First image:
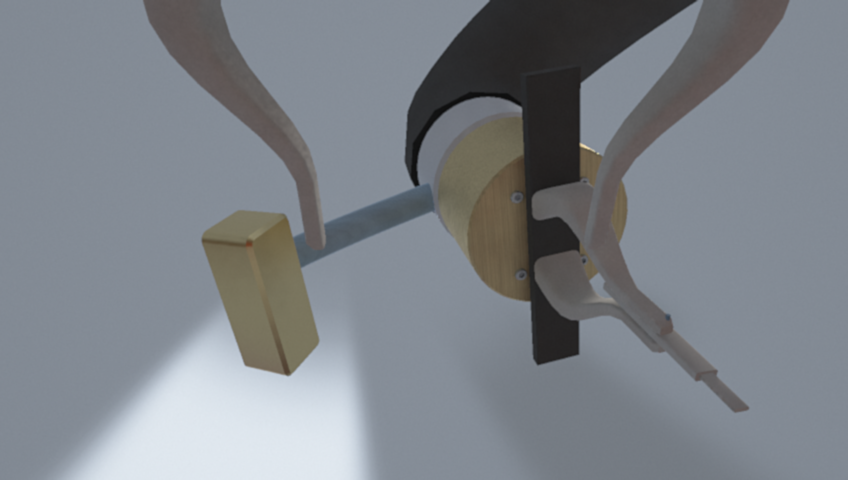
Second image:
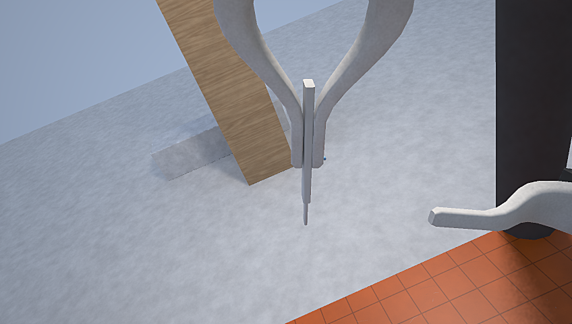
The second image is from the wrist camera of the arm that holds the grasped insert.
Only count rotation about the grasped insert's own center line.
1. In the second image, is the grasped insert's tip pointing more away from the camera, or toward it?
Away
